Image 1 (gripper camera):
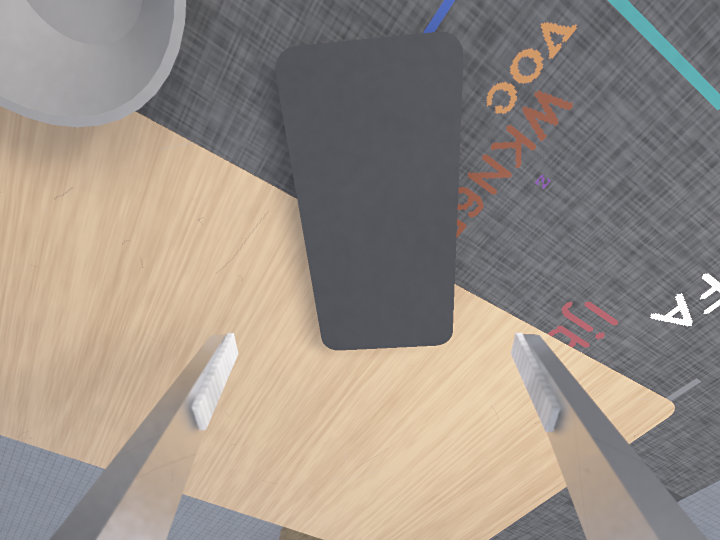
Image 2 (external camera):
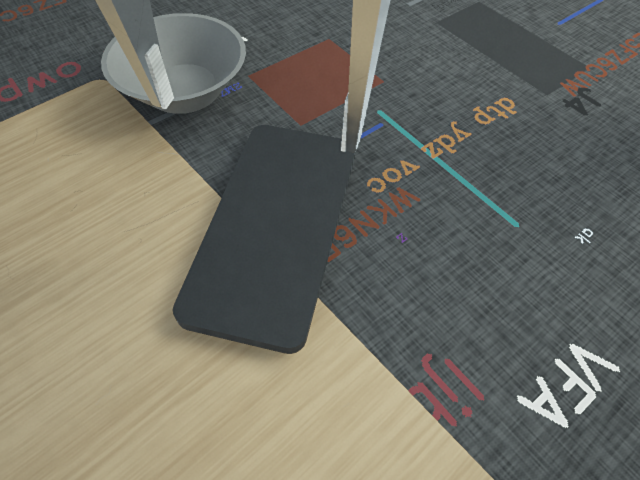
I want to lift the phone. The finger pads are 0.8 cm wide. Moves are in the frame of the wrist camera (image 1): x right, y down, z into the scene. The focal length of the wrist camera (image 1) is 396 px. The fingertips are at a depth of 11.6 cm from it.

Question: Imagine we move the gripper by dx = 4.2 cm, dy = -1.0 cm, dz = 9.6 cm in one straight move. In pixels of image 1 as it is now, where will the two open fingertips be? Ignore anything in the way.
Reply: [370, 292] and [523, 291]

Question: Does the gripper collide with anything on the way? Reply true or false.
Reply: true

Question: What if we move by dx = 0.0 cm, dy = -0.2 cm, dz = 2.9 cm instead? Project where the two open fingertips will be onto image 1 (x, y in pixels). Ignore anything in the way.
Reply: [261, 323] and [481, 322]

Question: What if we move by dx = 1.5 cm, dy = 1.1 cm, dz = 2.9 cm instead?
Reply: [301, 357] and [523, 357]

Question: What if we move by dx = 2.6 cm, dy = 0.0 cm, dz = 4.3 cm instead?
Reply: [334, 322] and [537, 322]

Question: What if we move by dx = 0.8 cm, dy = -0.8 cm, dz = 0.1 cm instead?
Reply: [263, 314] and [537, 313]

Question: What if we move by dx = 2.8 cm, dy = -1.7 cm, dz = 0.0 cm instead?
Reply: [332, 284] and [610, 282]

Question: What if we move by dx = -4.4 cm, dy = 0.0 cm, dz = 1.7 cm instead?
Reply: [121, 333] and [360, 333]

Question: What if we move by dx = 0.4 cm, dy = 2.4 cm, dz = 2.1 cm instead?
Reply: [267, 401] and [500, 402]

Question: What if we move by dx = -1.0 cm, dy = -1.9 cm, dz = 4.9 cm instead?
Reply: [248, 276] and [442, 275]
